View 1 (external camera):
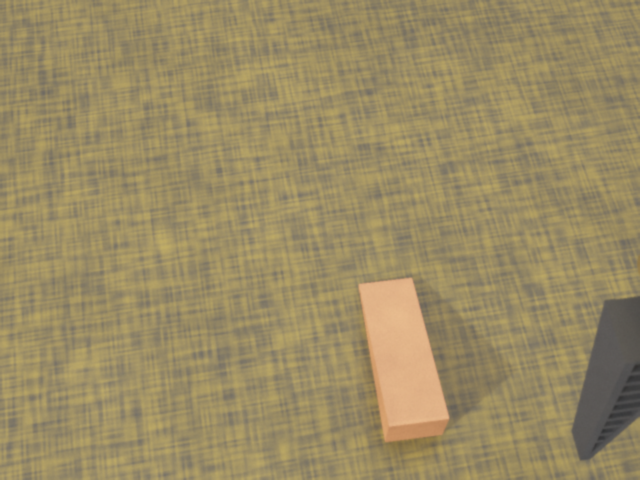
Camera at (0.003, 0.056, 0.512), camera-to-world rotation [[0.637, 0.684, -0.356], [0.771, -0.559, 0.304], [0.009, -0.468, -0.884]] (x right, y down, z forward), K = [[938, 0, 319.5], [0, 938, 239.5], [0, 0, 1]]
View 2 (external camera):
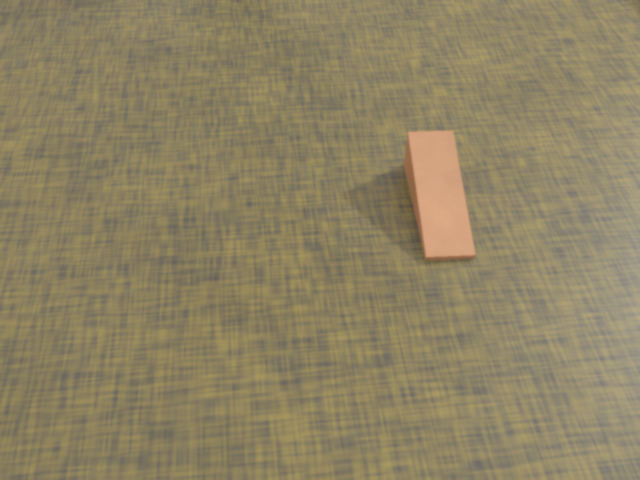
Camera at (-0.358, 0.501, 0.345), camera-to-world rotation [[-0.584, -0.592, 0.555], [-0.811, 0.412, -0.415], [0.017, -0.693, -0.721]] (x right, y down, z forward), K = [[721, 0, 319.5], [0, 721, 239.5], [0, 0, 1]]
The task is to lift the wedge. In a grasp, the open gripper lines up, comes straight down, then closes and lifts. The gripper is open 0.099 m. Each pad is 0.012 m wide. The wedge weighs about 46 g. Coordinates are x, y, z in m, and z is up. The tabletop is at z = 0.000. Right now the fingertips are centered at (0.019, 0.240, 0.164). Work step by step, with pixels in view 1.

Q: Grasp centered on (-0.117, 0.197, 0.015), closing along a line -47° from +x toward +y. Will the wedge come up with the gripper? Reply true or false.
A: Open fingertips: (361, 454) and (379, 287)
Their height above the table: 0.015 m
Way in: clear.
The fingers overlap it by 0.007 m from their tips.
They meet a corner or a slope.
That's too steep for friction to hold.
Answer: false
